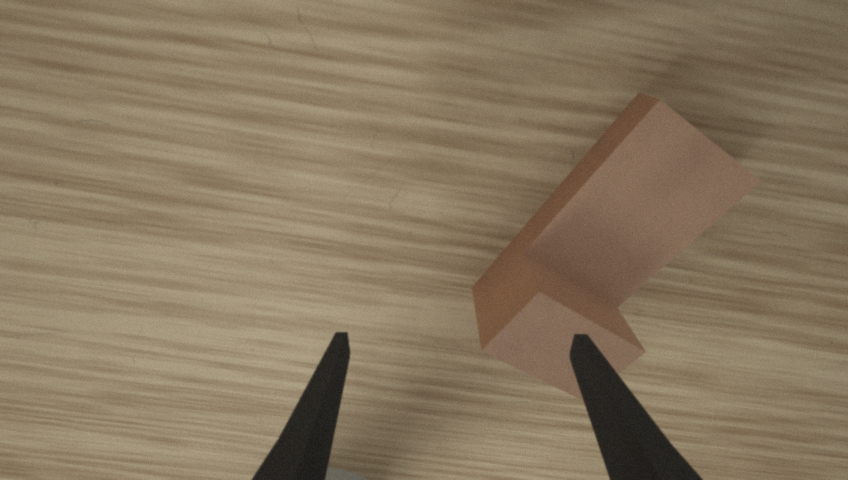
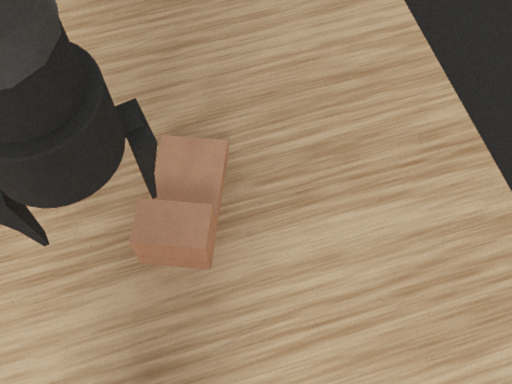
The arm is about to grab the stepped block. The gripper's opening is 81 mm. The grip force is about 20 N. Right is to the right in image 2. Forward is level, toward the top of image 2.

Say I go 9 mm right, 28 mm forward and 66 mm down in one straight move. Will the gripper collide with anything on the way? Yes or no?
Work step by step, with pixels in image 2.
Path of the gripper's tip: [99, 215] to [133, 218]
Height above the table: 63 mm to -3 mm
After 19 mm, a finger hits the stepped block at [159, 199].
Answer: Yes
